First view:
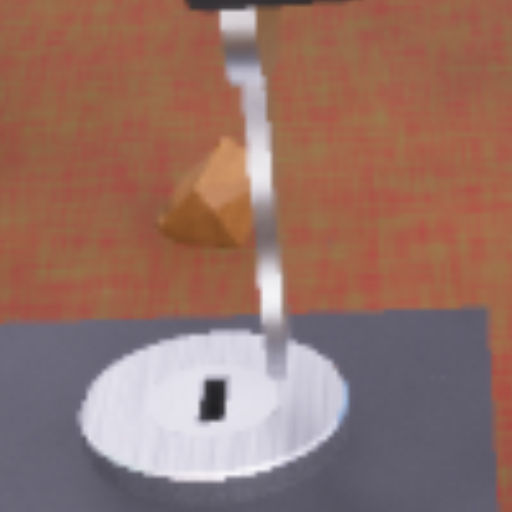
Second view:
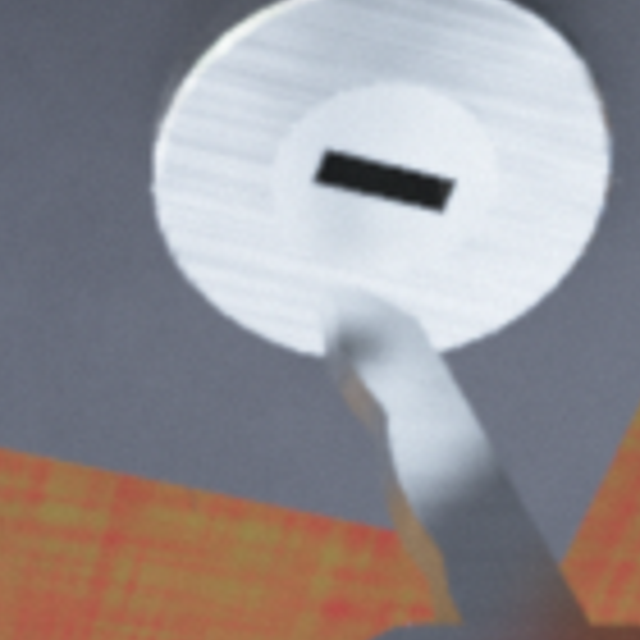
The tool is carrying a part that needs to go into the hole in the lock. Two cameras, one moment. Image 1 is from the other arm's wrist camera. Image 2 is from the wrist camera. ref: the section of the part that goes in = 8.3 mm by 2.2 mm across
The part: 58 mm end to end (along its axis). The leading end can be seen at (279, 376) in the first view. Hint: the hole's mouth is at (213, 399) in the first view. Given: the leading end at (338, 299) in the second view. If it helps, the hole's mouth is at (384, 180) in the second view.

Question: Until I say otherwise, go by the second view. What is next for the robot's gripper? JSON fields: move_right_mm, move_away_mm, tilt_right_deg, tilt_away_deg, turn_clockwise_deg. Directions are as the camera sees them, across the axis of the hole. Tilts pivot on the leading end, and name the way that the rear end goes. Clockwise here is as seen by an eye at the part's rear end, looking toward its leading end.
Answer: {"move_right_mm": 3.9, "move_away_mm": -6.3, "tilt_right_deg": -14, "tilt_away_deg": -6, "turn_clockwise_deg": 0}
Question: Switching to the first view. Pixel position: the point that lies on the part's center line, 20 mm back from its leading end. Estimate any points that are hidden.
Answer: (265, 187)
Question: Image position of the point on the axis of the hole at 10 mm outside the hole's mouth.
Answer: (204, 318)
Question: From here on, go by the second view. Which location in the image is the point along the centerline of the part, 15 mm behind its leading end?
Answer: (421, 453)
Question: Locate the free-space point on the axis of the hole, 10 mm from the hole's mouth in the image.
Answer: (399, 272)
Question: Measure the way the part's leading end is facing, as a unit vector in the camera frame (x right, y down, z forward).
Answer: [-0.31, -0.59, 0.74]
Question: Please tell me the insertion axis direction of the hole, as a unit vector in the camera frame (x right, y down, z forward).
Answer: [-0.06, -0.56, 0.82]
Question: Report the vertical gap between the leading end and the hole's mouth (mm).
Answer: 3 mm
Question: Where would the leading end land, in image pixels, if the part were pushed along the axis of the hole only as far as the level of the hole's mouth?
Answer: (335, 270)
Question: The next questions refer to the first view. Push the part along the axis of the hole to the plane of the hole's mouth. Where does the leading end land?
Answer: (281, 401)
